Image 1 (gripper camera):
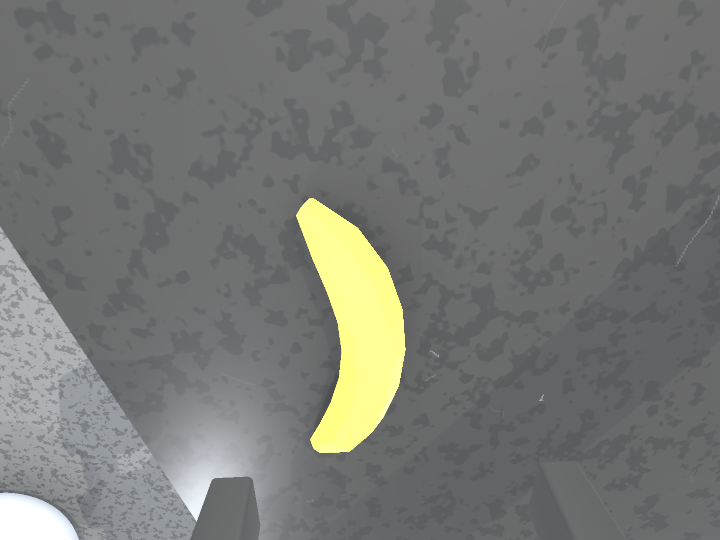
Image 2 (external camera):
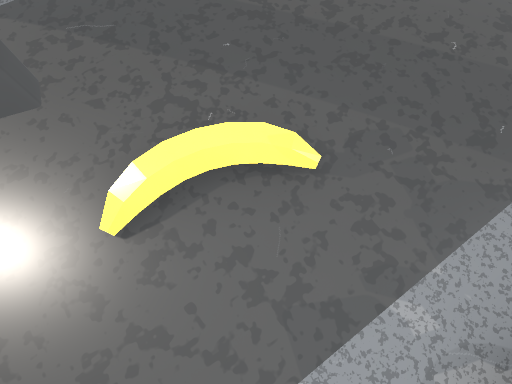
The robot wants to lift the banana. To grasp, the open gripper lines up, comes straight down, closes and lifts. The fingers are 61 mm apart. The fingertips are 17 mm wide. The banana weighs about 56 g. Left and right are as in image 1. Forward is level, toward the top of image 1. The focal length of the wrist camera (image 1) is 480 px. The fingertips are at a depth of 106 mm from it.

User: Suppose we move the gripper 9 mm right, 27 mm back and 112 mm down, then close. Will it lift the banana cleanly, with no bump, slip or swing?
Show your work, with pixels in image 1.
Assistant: Open fingertips: [317, 322] and [451, 317]
Their height above the table: 7 mm
Way in: clear.
The fingers overlap it by 18 mm from their tips.
Width at the pads: 29 mm
Once gripped, the pads press on it about 5° from head-on.
Weight: about 56 g
Center of mass: [358, 349], 16 mm horizontally from the middle of where it's gripped
The pads can hold that.
Answer: Yes

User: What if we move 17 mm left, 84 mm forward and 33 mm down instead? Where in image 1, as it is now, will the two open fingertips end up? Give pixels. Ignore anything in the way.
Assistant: [151, 75] and [457, 69]

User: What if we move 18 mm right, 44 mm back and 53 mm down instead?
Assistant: [339, 453] and [507, 445]

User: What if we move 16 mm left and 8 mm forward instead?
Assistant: [175, 482] and [463, 468]

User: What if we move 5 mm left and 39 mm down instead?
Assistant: [258, 384] and [466, 375]

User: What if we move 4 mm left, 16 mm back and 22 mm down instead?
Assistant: [259, 471] and [479, 460]

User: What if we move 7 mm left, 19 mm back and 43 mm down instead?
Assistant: [261, 421] and [453, 412]

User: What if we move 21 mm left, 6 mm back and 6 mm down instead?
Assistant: [170, 503] and [430, 490]
